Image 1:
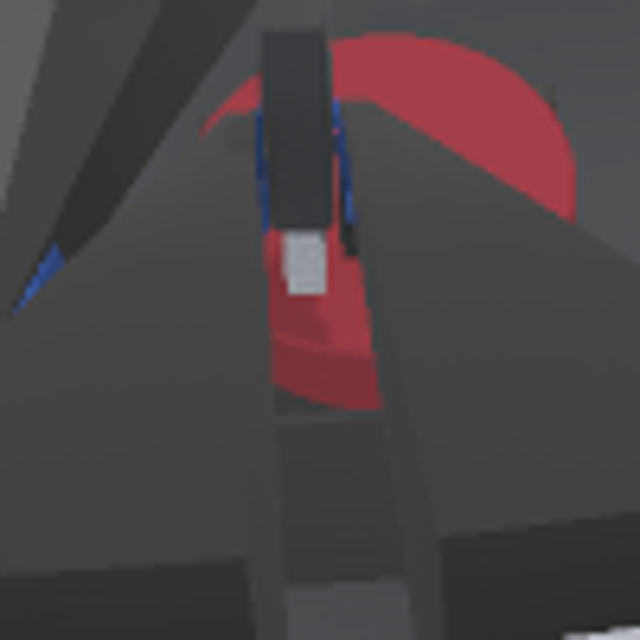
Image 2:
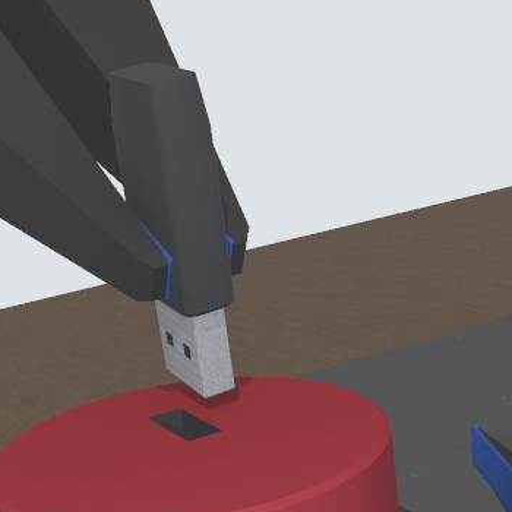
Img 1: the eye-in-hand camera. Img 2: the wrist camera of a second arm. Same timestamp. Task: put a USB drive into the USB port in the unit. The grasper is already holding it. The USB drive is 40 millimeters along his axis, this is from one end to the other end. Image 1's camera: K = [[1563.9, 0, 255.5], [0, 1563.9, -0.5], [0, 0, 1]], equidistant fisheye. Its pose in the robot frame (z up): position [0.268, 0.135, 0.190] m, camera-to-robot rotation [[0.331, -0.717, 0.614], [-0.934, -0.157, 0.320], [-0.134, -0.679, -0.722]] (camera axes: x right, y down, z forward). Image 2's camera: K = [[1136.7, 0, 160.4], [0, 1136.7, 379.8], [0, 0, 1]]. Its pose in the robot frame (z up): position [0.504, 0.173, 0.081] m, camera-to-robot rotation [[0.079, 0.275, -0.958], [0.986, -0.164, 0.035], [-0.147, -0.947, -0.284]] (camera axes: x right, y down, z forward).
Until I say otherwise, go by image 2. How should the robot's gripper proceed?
Swing the USB drive's top 9° farther from the camera, pivoting on its tip. Move the USB drive 3 mm left and 9 mm closer to the camera. Then slide it straight in.
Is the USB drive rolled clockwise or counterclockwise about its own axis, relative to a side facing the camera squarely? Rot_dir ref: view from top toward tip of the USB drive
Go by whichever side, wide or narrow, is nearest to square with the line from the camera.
Counterclockwise
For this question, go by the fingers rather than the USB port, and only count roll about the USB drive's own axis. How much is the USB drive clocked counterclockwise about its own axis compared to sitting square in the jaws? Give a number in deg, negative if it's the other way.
-4
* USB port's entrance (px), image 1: (359, 216)
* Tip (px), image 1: (307, 256)
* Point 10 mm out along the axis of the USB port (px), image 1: (352, 167)
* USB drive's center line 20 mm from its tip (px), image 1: (300, 133)
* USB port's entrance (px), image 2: (183, 424)
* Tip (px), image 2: (199, 378)
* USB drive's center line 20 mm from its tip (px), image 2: (177, 236)
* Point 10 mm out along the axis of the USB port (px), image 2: (172, 348)
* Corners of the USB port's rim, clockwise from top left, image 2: (146, 417), (179, 408), (223, 430), (187, 441)
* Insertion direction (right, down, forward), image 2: [0.15, 0.95, 0.28]
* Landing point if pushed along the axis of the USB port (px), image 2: (202, 399)
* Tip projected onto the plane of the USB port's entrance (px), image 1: (309, 269)
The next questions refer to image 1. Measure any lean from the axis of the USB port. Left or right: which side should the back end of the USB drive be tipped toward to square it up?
Left
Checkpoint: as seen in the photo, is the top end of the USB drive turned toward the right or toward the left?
right
